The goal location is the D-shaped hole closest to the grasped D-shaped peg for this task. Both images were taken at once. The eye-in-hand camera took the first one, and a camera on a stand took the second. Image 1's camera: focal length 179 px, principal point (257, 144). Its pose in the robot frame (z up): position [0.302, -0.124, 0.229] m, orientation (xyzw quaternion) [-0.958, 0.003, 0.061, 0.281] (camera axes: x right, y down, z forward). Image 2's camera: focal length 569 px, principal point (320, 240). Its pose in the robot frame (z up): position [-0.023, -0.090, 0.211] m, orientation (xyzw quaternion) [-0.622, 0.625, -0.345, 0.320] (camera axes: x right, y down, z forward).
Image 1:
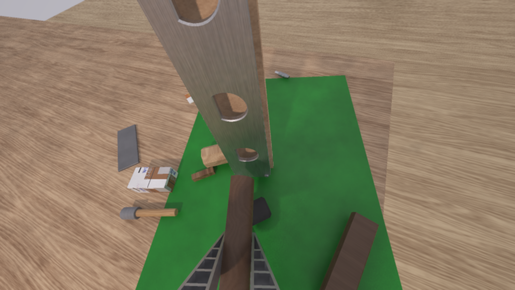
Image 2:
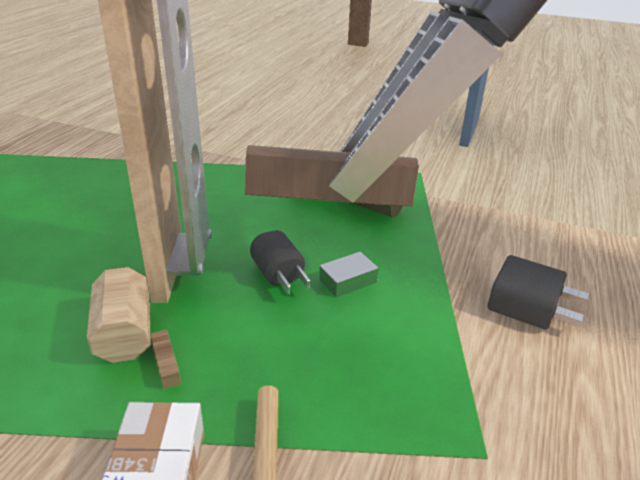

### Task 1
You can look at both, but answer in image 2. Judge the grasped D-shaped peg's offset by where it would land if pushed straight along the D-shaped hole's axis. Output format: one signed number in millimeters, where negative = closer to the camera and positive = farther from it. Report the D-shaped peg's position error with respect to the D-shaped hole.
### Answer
-3.1
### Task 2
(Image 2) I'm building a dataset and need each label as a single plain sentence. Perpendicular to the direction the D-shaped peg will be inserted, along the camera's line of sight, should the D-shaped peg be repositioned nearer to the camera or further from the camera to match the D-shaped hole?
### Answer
It should be repositioned further from the camera.
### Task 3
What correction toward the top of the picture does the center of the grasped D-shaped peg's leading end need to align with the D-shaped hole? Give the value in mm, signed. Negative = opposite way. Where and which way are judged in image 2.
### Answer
-0.8
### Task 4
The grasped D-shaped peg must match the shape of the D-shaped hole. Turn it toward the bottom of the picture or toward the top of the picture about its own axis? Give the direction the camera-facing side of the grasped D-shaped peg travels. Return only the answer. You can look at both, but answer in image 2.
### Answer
down
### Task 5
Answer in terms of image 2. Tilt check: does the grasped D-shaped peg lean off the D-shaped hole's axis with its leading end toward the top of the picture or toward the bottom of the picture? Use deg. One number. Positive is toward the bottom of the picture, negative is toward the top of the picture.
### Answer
-3
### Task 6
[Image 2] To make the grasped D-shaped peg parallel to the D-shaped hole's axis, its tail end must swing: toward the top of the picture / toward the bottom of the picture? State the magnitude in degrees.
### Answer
up, 3°
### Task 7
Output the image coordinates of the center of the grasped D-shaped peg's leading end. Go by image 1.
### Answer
(240, 179)
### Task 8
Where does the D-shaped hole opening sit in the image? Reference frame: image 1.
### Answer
(244, 155)
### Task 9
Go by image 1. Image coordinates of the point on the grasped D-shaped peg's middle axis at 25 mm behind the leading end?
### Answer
(238, 206)
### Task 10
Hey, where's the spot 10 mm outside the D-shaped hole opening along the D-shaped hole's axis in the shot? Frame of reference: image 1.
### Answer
(244, 163)
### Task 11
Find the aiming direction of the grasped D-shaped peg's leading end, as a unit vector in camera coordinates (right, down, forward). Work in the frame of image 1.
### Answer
[0.03, -0.87, 0.49]
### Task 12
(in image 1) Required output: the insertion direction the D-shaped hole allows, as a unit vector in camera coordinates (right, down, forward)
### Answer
[0.03, -0.84, 0.54]
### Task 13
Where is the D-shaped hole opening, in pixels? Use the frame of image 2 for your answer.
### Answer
(195, 170)
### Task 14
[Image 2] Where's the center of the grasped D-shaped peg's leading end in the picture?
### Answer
(246, 169)
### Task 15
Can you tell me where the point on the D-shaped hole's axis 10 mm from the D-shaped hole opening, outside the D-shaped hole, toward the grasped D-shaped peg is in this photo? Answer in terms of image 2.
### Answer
(213, 170)
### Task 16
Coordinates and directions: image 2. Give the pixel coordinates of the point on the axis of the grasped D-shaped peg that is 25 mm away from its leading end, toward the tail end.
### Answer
(291, 173)
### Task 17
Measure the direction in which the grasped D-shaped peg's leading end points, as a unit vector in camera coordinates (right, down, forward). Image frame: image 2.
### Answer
[-1.00, -0.07, -0.06]
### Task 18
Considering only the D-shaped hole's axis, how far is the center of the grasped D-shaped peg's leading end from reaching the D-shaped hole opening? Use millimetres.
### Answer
28.9 mm
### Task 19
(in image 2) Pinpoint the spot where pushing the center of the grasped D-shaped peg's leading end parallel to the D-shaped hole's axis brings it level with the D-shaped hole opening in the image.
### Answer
(194, 169)
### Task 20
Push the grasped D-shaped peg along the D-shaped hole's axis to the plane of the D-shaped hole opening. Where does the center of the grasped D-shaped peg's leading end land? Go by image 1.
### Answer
(242, 154)
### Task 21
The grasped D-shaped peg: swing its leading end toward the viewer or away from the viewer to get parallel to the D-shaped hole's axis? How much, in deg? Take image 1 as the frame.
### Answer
away, 3°
